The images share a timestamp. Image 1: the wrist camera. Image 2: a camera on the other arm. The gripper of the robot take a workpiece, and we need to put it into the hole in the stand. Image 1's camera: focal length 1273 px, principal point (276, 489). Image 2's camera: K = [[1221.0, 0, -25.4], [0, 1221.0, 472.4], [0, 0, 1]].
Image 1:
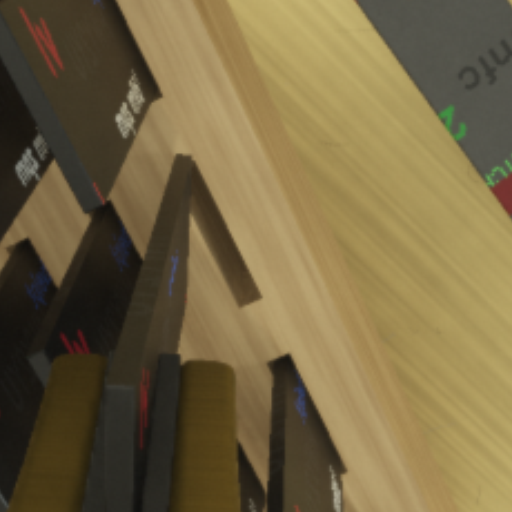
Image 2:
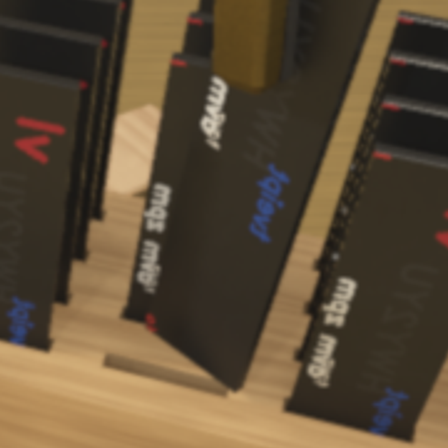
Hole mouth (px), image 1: (217, 236)
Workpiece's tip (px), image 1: (181, 228)
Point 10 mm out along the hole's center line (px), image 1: (213, 260)
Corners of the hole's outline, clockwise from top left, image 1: (169, 171), (194, 159), (262, 298), (238, 308)
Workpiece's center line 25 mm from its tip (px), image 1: (169, 282)
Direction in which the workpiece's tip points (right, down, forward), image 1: [-0.01, -0.44, 0.90]
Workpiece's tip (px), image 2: (192, 357)
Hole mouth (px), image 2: (165, 374)
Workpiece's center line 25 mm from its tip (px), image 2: (226, 244)
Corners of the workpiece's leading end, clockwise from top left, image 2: (144, 328), (152, 322), (243, 388), (234, 394)
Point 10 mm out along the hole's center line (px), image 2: (175, 330)
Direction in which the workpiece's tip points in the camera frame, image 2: [-0.07, 0.62, 0.78]
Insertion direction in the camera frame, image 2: [-0.04, 0.66, 0.75]
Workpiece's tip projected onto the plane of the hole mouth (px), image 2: (190, 366)
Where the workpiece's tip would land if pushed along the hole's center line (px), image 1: (182, 223)
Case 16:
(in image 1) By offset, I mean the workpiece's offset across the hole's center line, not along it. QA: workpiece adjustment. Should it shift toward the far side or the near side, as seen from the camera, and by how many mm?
Far side, 0.6 mm
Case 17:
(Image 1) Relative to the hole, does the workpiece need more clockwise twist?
No.
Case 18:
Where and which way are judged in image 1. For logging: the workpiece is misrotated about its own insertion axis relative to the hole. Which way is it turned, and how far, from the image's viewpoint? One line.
clockwise 29 degrees
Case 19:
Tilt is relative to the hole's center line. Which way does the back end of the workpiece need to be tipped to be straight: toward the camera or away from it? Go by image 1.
The back end needs to be tipped away from the camera.
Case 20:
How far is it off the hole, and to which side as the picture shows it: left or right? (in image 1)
5.0 mm to the left
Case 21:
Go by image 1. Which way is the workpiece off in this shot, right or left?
It's off to the left.
